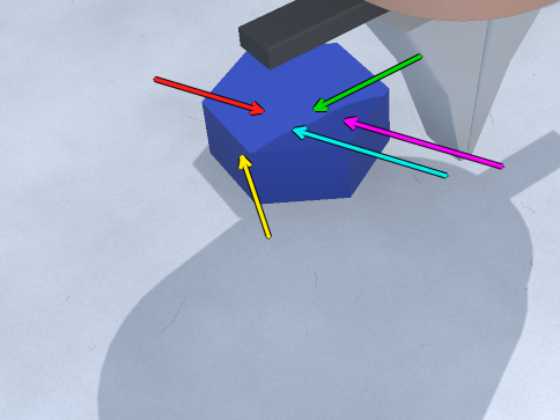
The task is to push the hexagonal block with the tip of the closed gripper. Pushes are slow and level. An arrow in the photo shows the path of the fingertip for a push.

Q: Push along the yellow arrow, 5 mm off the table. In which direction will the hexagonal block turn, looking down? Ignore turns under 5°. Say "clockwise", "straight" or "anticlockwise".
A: clockwise
